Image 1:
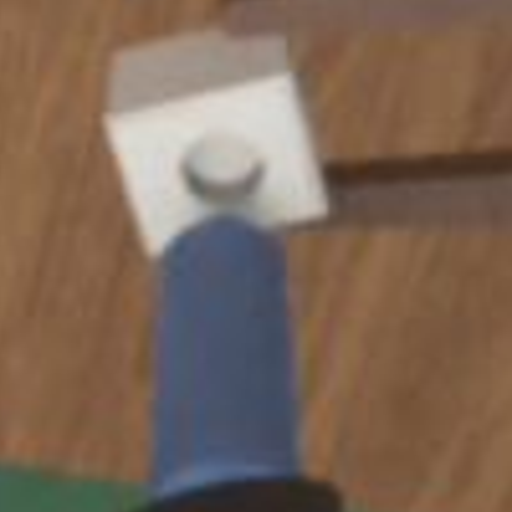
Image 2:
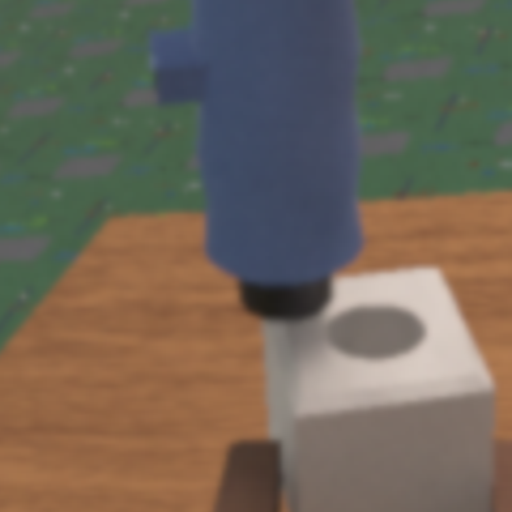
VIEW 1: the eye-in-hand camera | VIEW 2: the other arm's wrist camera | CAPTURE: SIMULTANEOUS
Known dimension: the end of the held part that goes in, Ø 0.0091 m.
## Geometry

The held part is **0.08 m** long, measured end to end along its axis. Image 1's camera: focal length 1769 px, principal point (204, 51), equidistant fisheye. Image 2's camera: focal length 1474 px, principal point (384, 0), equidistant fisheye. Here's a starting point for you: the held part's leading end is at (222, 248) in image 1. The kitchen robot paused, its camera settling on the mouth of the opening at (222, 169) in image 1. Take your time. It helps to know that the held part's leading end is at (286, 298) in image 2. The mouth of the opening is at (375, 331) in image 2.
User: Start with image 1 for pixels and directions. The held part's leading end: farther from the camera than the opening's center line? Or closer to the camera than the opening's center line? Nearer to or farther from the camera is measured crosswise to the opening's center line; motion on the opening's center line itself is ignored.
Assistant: Farther
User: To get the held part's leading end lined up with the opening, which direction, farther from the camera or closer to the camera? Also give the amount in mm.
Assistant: Closer, 8.4 mm
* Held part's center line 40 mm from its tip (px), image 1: (224, 456)
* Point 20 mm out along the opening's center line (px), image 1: (223, 256)
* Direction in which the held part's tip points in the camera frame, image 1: [0.00, -0.40, 0.92]
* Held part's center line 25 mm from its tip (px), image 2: (275, 54)
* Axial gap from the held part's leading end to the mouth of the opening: 3.5 mm
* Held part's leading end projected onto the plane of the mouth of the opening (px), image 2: (288, 329)
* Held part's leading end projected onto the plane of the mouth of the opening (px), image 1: (222, 233)
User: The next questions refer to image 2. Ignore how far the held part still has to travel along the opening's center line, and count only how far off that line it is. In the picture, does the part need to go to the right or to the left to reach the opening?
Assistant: It needs to go to the right.
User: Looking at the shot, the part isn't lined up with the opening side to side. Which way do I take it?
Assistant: Right
